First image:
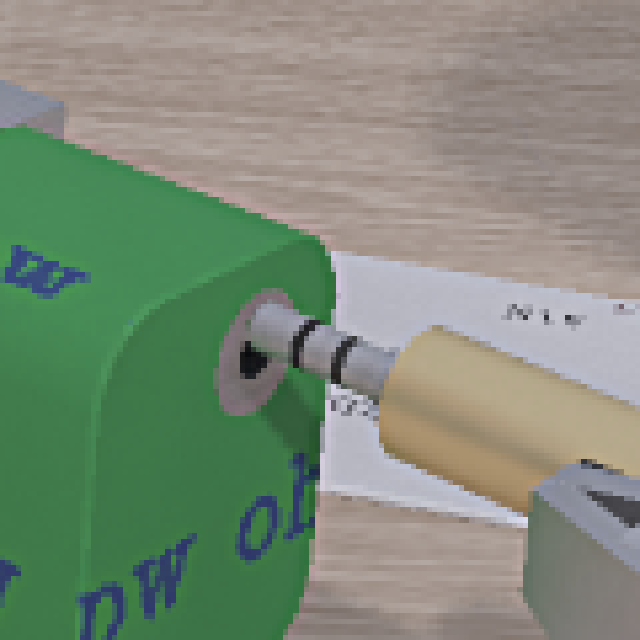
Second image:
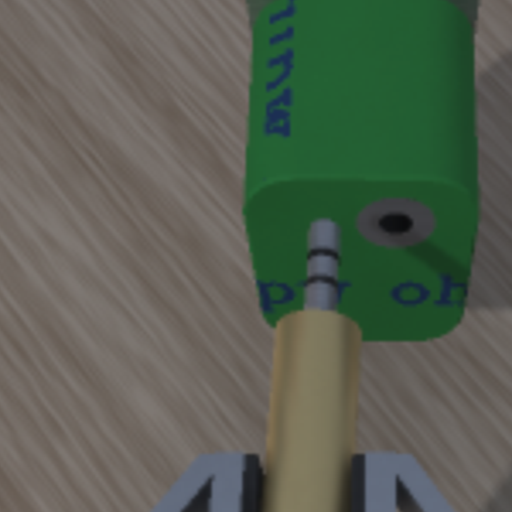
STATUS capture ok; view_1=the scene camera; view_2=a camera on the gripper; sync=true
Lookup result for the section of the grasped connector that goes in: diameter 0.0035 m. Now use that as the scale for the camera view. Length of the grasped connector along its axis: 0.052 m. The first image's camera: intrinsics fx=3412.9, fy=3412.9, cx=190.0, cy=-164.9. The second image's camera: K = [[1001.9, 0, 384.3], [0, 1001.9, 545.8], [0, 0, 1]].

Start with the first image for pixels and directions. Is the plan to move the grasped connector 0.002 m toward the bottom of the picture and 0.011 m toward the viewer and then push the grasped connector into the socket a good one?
Not yet. That move goes the wrong way. Move the grasped connector 0.002 m toward the bottom of the picture and 0.011 m away from the viewer. Then push it straight in.
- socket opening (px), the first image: (256, 352)
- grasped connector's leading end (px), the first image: (258, 323)
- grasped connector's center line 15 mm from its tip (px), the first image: (431, 397)
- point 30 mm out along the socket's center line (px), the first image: (606, 495)
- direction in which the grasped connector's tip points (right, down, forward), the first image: [-0.76, -0.25, 0.60]
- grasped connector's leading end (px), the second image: (325, 225)
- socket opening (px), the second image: (396, 223)
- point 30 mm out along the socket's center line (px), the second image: (396, 446)
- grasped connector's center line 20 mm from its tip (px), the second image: (315, 381)
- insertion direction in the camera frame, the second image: [0.00, -0.94, 0.33]
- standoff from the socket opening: 0.006 m
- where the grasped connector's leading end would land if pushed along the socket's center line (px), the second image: (326, 184)
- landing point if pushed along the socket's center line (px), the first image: (194, 297)
